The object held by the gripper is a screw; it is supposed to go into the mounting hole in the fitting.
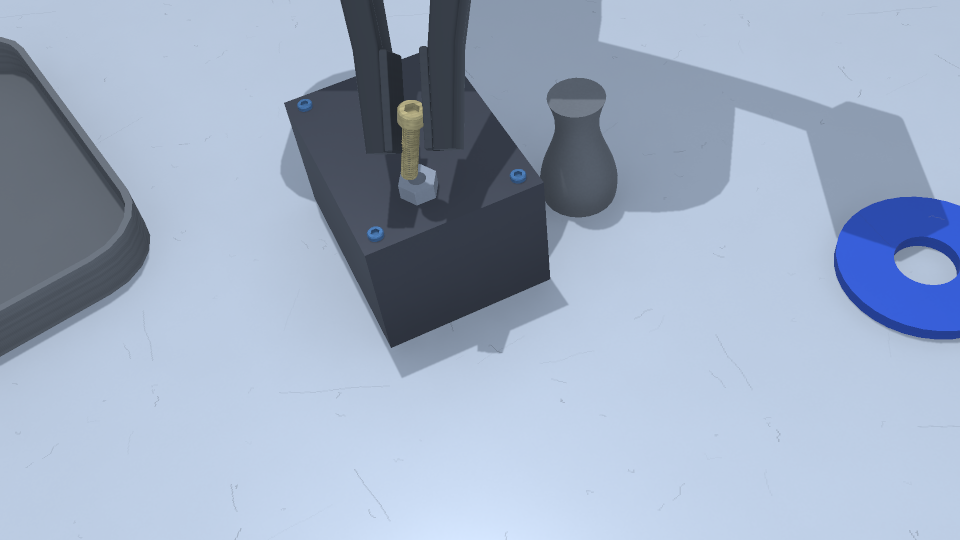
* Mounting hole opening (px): [417, 178]
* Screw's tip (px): [409, 174]
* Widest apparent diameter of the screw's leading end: 17 px
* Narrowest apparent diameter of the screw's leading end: 12 px
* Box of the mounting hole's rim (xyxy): [408, 172, 426, 185]
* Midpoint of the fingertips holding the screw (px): [415, 151]
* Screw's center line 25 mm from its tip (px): [411, 109]
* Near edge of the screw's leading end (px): [410, 180]
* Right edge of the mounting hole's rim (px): [426, 176]
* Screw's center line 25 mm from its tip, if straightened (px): [395, 108]
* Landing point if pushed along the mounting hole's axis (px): [410, 179]

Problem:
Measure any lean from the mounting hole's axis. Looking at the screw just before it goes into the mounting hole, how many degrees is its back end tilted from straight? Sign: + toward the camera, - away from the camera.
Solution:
+4°

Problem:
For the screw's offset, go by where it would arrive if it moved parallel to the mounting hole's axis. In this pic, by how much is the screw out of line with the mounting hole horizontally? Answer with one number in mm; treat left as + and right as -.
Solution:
+2 mm

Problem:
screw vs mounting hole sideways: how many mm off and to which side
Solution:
2 mm, left

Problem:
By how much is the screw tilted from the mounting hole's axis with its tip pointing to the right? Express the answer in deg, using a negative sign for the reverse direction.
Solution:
-10
